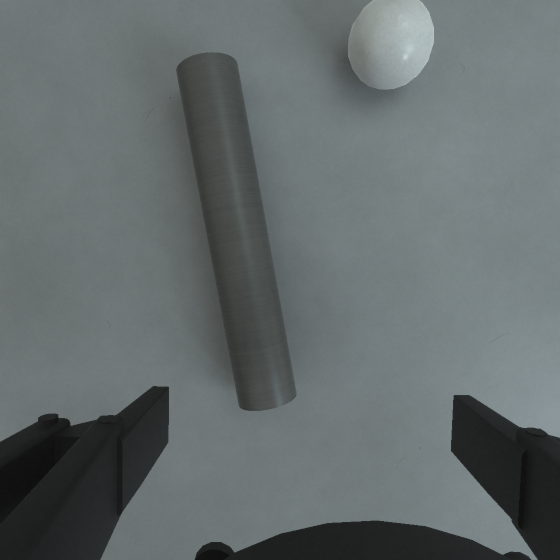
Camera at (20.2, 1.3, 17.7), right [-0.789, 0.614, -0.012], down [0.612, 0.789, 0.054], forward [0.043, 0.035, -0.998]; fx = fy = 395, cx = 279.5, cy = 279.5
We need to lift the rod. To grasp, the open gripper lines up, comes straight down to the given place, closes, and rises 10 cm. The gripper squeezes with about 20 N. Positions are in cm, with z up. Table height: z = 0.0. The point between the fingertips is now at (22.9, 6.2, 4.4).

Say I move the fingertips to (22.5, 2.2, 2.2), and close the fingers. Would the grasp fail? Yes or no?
Yes
